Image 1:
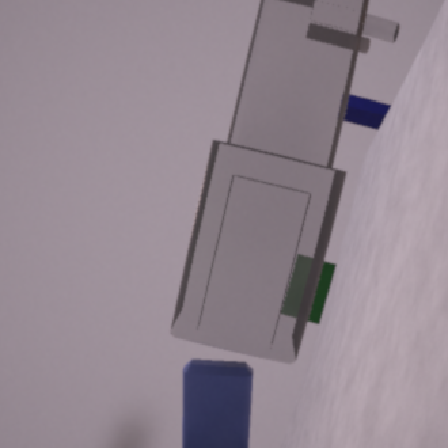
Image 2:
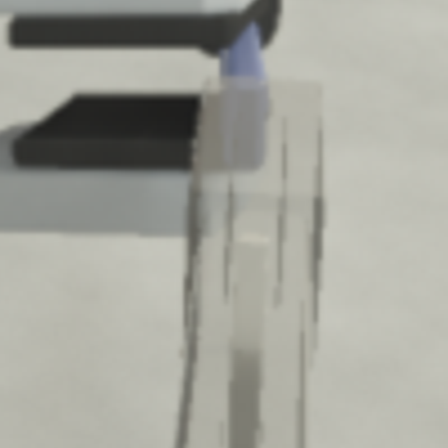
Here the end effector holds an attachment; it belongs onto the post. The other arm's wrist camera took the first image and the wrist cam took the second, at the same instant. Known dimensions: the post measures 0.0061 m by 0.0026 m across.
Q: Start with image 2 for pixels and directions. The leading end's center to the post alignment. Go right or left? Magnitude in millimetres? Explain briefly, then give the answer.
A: Leading end at (259, 155), post at (246, 127)
Gap along the axis ≈ 2.1 mm
Pushed straight on, it lands at (258, 147)
Its miss has a component of 12.1 px right
Scale that way ≈ 16.03 px/mm
Offset = 12.1 / 16.03 = 0.8 mm
Answer: Left, 0.8 mm
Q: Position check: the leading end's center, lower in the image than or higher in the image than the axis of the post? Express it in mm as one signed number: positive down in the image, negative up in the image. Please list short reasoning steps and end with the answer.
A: Leading end at (259, 155), post at (246, 127)
Gap along the axis ≈ 2.1 mm
Pushed straight on, it lands at (258, 147)
Its miss has a component of 20.1 px down in the image
Scale that way ≈ 15.58 px/mm
Offset = 20.1 / 15.58 = 1.3 mm
Answer: +1.3
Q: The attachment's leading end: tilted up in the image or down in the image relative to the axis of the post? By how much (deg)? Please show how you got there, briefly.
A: Leading end at (259, 155)
20 mm back along its center line: (249, 321)
If it were straight, that would be at (273, 251)
The difference has a component of 72.2 px down in the image
At about 19.02 px/mm, that's 72.2 / 19.02 = 3.8 mm
Its back end leans asin(3.8 / 20) = 11° that way, so its leading end points up in the image
Answer: Up, 11 degrees
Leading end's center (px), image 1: (234, 337)
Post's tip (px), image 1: (218, 363)
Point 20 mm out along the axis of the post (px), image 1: (226, 127)
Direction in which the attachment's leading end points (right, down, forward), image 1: [-0.23, 0.96, 0.14]
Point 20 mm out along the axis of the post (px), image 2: (256, 215)
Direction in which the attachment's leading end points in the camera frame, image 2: [0.04, -0.30, 0.95]
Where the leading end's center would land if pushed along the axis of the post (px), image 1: (233, 360)
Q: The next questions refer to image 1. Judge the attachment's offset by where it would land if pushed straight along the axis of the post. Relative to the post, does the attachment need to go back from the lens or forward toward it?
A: Forward toward the lens, 0.7 mm.
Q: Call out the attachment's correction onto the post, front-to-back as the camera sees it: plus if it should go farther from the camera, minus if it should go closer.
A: -0.7 mm
